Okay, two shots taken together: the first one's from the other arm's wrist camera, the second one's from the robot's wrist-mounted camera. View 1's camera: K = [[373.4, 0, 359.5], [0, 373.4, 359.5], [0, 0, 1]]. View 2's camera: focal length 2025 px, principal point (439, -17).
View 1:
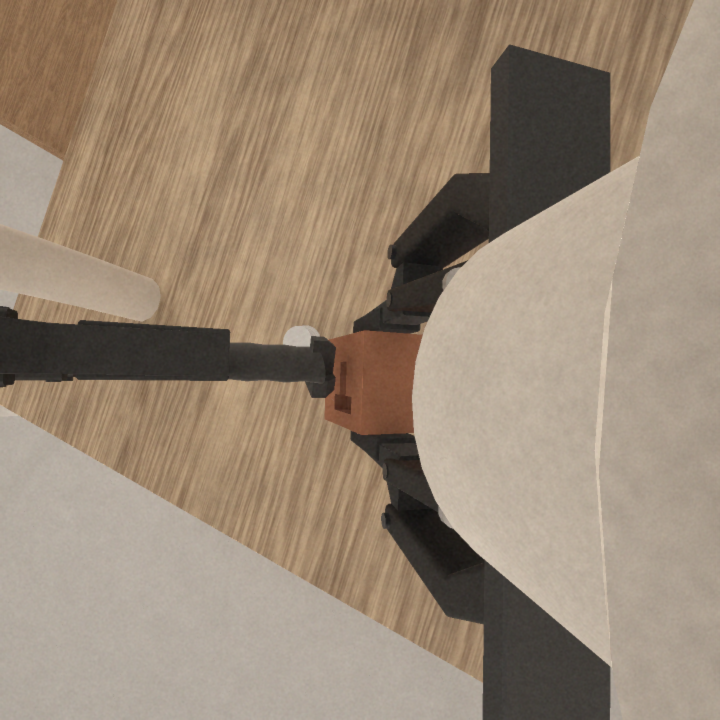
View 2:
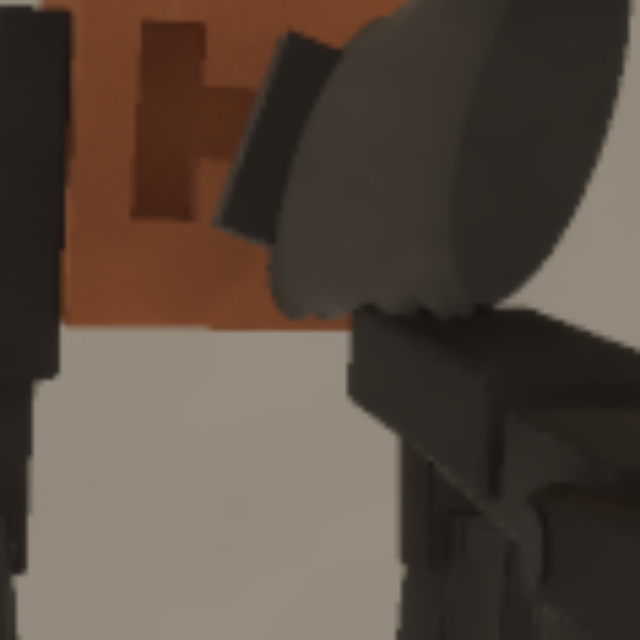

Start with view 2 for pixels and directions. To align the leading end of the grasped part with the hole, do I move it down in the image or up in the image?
Up
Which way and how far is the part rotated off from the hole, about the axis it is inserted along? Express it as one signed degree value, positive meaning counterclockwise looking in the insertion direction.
-18°
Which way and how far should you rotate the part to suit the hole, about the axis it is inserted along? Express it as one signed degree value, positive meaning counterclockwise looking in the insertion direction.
+18°
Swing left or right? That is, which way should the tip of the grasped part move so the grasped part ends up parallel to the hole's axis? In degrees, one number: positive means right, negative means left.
+1
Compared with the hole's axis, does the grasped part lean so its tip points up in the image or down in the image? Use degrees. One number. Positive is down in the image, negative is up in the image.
+4
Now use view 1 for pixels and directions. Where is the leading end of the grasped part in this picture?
(332, 364)
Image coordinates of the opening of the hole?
(342, 386)
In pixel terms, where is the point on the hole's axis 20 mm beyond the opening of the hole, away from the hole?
(295, 386)
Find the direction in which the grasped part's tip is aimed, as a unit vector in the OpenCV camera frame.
[0.95, 0.05, 0.30]
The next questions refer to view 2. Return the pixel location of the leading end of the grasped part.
(329, 169)
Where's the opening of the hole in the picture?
(234, 123)
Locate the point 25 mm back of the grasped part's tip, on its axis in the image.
(393, 150)
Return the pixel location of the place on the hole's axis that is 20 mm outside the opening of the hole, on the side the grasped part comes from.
(271, 120)
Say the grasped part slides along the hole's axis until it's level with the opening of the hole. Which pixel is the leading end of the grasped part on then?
(316, 168)
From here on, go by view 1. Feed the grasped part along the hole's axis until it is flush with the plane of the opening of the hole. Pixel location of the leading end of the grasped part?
(347, 365)
